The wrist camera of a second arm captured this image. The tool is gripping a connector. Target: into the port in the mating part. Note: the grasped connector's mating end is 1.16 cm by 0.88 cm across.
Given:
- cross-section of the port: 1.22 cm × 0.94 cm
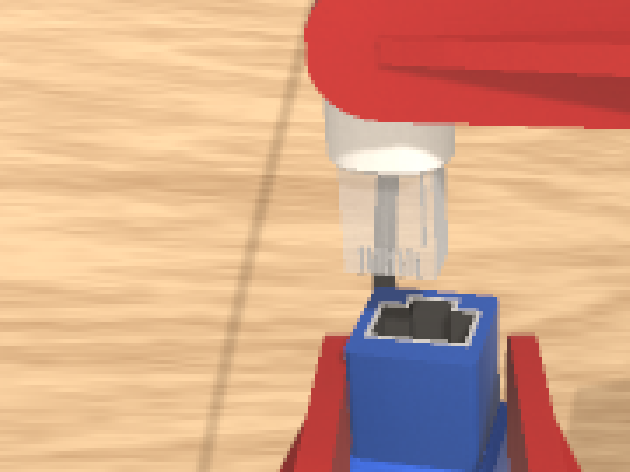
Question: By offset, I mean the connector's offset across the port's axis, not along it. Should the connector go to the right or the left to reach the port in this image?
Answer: The right
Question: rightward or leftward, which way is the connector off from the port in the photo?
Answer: leftward
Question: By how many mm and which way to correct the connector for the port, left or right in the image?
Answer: 3.0 mm right
